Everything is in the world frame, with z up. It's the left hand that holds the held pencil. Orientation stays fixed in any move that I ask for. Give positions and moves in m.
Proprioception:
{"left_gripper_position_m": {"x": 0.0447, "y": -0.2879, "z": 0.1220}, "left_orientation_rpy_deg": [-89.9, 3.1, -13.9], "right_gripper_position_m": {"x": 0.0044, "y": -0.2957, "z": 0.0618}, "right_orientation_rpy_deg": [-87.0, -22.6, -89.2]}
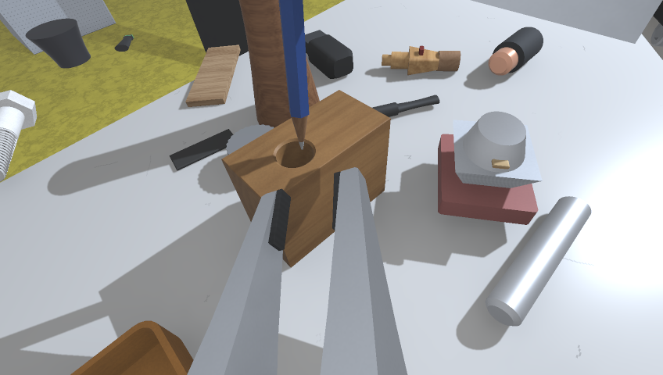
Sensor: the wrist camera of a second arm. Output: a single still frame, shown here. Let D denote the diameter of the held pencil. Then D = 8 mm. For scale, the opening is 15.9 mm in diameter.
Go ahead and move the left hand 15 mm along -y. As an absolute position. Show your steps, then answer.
Now at {"x": 0.0447, "y": -0.2879, "z": 0.1220}
Move by {"x": 0.0000, "y": -0.0150, "z": 0.0000}
x: 0.0447 + 0.0000 = 0.0447
y: -0.2879 - 0.0150 = -0.3029
z: 0.1220 + 0.0000 = 0.1220
Final answer: {"x": 0.0447, "y": -0.3029, "z": 0.1220}
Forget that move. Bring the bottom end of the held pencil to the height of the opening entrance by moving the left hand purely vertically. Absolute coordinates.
{"x": 0.0447, "y": -0.2879, "z": 0.1218}
